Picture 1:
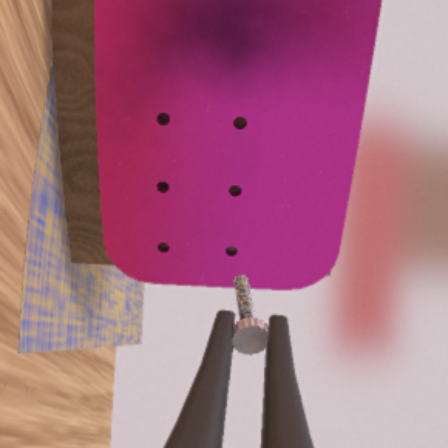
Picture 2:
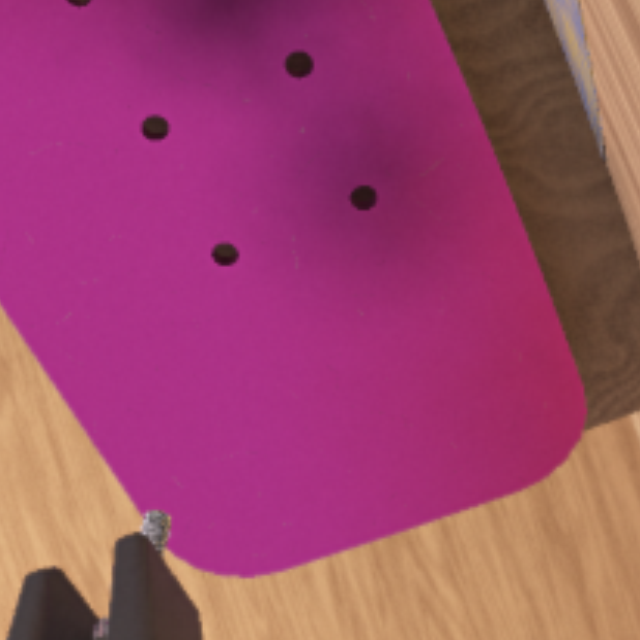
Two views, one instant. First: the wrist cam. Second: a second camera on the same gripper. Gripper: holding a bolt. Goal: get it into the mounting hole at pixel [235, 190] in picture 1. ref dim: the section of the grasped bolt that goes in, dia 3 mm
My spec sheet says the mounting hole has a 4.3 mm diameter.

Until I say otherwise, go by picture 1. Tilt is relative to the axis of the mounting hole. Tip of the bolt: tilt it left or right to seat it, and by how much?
Right by 5.5°
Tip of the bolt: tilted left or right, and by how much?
Left by 5.5°
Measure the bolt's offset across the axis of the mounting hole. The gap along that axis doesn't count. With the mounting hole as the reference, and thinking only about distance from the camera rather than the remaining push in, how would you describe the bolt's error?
Closer to the camera than the target
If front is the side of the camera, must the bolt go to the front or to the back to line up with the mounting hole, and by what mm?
To the back, 17 mm.
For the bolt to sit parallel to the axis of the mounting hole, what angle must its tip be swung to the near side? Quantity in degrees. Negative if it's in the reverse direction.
+1.6
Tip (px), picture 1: [241, 280]
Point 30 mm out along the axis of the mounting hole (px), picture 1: [234, 241]
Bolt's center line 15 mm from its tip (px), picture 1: [248, 327]
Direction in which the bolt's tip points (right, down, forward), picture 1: [-0.17, -0.52, 0.84]
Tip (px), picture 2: [158, 519]
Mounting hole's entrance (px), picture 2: [155, 128]
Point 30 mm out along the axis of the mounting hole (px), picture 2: [132, 211]
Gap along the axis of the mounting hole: 71 mm
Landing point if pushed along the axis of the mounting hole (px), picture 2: [201, 224]
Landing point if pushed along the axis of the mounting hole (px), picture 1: [242, 142]
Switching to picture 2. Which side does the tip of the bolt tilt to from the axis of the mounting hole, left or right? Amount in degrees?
Hard to tell from this view: somewhere between 14.0° left and 21.0° right. A closer look or another angle would help.
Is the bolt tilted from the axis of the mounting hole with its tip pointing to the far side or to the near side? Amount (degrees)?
Can't tell exactly from this view: somewhere between 15.0° to the near side and 23.0° to the far side. A closer look or another angle would help.
